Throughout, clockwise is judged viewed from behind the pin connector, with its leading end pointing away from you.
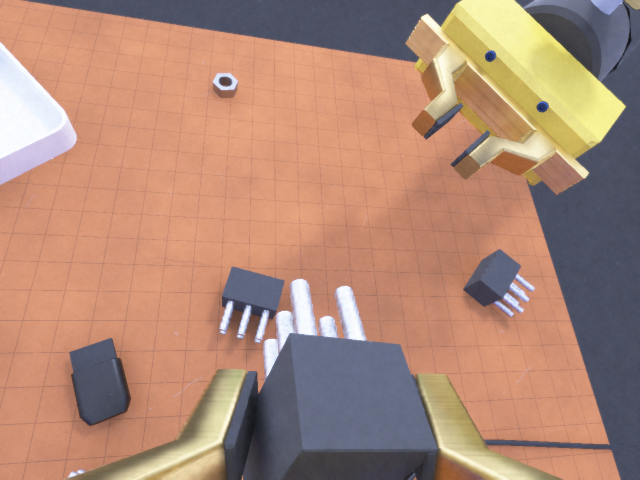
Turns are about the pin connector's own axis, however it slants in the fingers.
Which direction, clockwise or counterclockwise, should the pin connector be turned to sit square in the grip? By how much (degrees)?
counterclockwise, 22 degrees

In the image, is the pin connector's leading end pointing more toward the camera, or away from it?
away
